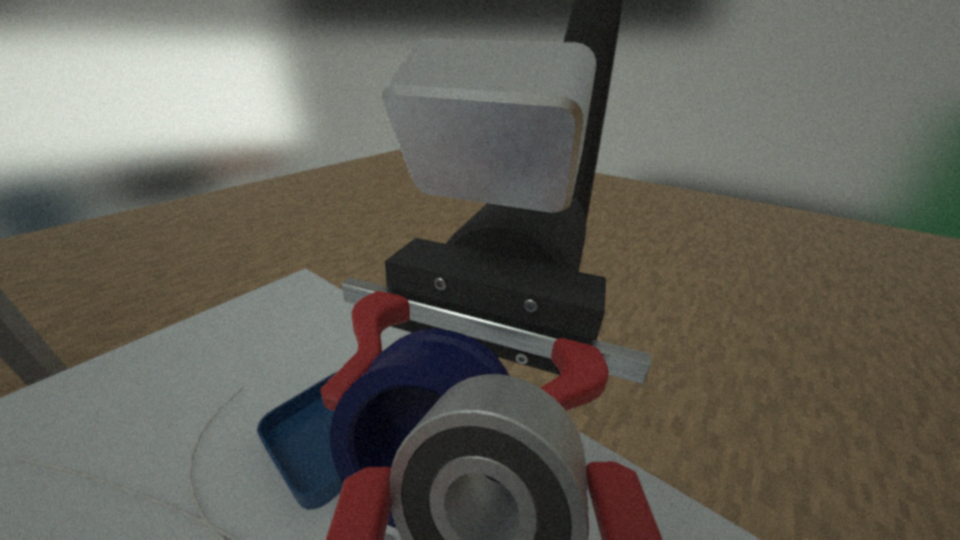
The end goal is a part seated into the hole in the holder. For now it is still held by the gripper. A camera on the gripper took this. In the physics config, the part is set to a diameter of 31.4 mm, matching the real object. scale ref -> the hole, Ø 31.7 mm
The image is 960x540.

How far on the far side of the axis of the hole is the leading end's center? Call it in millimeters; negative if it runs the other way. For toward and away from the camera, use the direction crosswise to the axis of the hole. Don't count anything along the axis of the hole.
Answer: -16.3

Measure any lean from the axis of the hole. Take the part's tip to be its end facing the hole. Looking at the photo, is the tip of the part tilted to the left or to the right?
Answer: To the right.

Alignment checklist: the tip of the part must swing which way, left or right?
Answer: left

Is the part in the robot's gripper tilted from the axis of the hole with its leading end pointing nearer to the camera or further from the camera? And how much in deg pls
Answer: Further, 1 degree

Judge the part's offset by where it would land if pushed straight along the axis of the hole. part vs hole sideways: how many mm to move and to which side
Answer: 17.3 mm, left
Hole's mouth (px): (413, 452)
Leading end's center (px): (500, 454)
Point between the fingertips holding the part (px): (489, 471)
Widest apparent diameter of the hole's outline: 135 px
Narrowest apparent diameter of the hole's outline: 116 px
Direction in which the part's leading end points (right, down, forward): [0.26, -0.08, 0.96]
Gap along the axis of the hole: 10.1 mm
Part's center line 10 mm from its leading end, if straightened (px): (493, 493)
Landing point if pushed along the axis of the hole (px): (506, 424)
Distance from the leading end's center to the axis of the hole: 23.7 mm
